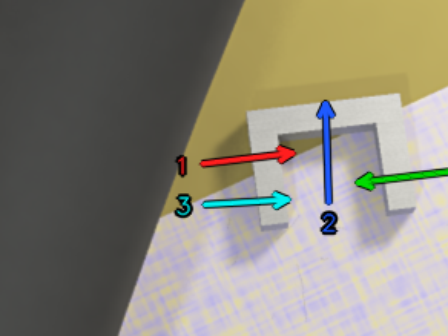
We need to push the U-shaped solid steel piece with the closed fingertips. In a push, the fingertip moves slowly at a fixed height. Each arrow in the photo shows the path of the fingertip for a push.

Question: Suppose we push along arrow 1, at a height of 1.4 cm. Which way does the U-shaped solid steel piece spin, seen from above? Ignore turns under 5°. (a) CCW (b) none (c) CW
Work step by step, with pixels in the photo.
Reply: The push goes from [202, 163] to [292, 153].
In the photo, it goes mostly right.
The center of mass is at [328, 149].
The push's line passes through the center of mass.
Pushing right, through the center of mass, slides it with almost no turn.
Answer: b
